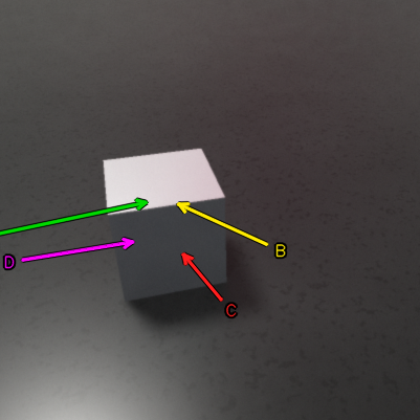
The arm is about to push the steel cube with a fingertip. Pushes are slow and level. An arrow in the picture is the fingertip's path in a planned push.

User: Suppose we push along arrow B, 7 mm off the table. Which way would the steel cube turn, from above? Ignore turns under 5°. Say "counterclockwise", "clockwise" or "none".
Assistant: counterclockwise
